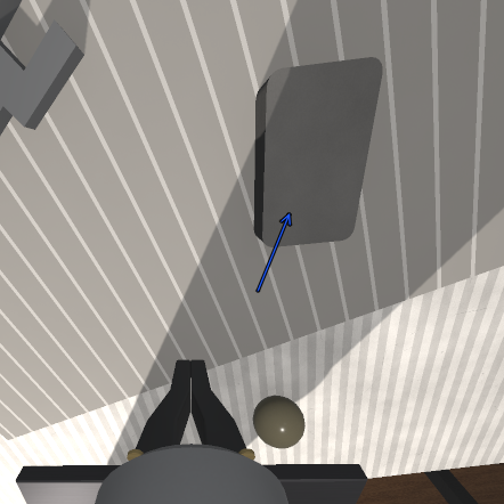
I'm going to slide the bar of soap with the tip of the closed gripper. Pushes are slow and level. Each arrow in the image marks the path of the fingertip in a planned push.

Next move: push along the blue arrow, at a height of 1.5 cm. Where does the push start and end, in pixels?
From [257, 290] to [289, 214]

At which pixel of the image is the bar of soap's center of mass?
[306, 165]

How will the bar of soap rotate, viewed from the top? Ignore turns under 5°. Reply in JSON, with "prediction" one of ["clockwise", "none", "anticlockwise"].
{"prediction": "none"}
